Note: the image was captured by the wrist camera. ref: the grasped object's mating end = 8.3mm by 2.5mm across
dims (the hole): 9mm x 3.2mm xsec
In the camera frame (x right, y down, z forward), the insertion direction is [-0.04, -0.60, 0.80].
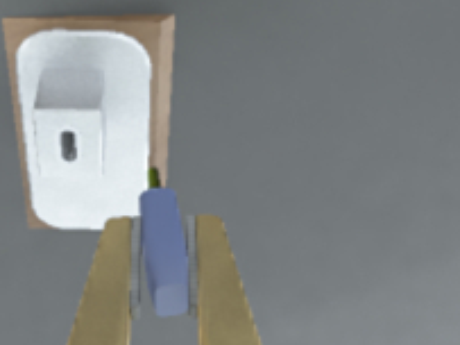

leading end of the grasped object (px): (152, 180)
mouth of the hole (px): (68, 146)
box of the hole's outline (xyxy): [59, 130, 76, 161]
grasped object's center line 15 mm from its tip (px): (162, 239)
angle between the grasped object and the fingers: 8°
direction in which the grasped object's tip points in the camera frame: [-0.17, -0.60, 0.79]
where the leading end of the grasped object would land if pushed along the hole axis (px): (152, 154)
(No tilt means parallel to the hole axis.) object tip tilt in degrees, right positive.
-7
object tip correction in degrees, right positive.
7
